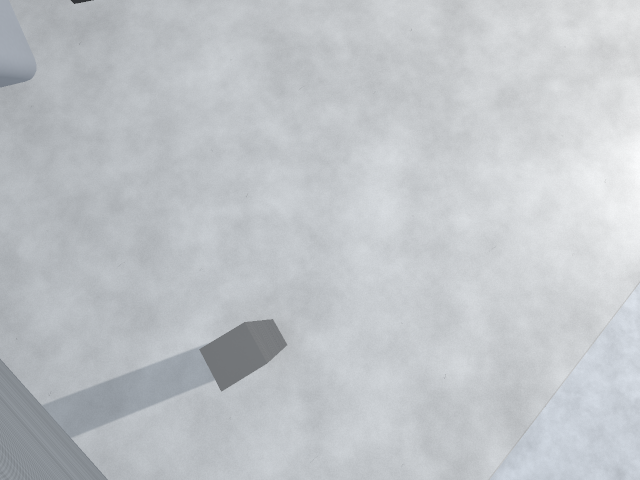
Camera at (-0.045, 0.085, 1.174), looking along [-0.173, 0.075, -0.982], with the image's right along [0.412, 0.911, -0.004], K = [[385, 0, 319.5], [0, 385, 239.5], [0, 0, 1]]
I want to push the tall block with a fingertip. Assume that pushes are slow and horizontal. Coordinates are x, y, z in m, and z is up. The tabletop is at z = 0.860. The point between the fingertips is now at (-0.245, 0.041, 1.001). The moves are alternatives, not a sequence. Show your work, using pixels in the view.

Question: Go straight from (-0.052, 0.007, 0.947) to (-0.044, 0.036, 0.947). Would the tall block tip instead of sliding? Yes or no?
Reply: Center of mass: (253, 346)
Path: (191, 359) to (244, 351)
The push is 0.087 m up, and the edge of the base is 0.015 m past the center of mass.
Tipping takes table friction over about 0.2, and most tables have more.
Answer: Yes

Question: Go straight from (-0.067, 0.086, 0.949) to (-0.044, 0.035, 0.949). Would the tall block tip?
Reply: Center of mass: (253, 346)
Path: (308, 278) to (242, 351)
The push is 0.089 m up, and the edge of the base is 0.014 m past the center of mass.
Tipping takes table friction over about 0.2, and most tables have more.
Answer: Yes.
